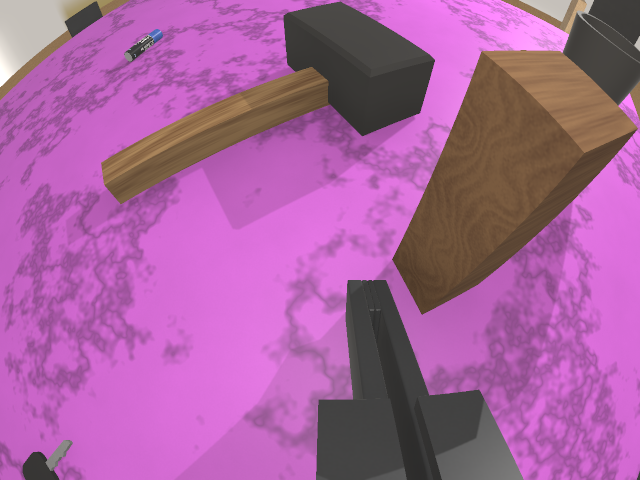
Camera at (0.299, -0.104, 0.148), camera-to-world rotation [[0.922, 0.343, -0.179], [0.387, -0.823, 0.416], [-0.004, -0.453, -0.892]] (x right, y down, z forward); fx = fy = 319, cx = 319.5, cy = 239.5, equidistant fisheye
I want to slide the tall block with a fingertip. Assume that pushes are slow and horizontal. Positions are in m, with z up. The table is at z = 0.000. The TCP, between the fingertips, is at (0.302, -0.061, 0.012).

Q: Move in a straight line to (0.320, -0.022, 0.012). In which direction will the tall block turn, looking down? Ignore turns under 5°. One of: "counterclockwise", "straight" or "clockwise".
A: clockwise
